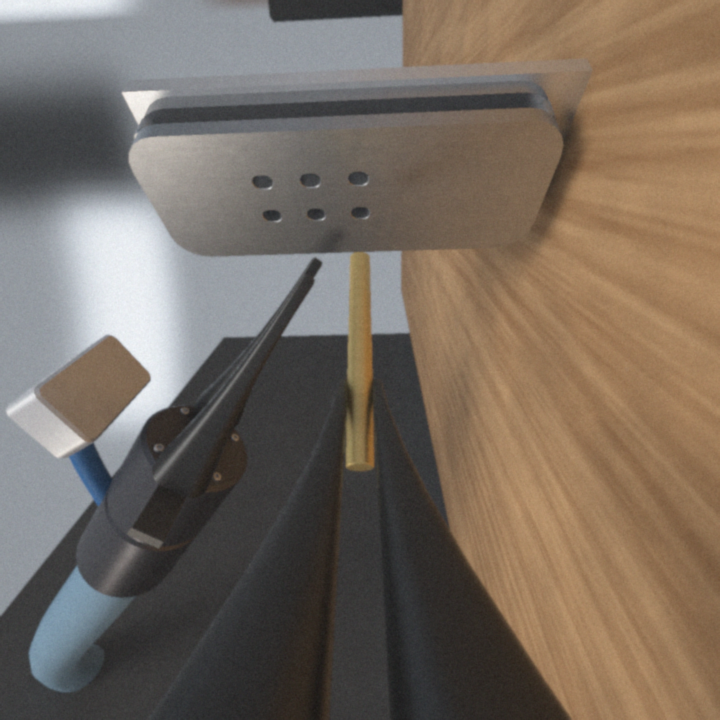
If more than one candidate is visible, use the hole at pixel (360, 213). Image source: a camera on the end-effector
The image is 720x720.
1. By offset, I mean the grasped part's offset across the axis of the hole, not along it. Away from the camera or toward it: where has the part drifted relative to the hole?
Toward it
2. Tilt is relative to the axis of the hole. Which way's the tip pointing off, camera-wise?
Away from the camera.
